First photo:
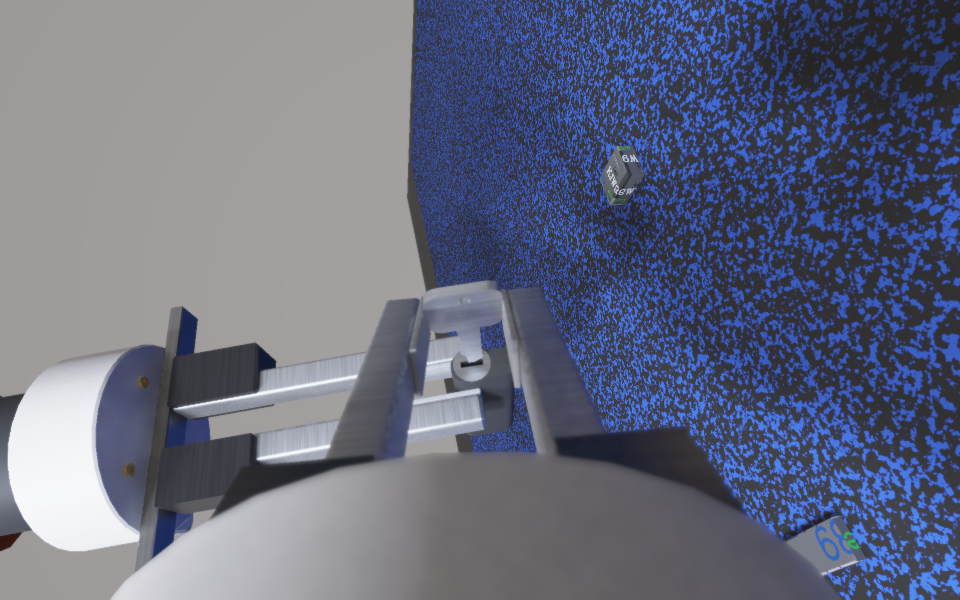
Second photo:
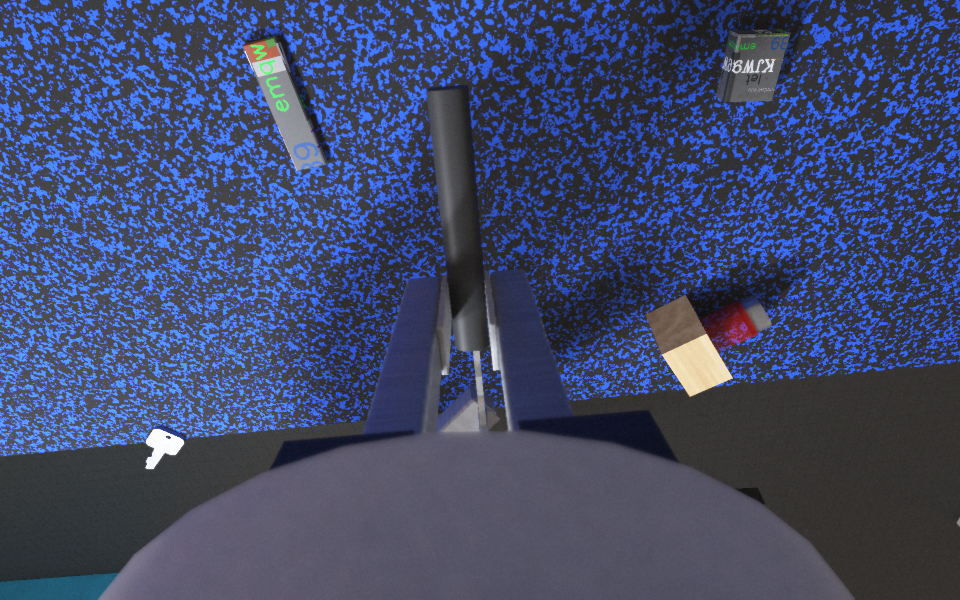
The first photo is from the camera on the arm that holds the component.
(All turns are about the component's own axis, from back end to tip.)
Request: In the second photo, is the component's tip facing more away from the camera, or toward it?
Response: Toward

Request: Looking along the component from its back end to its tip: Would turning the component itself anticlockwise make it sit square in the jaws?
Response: No
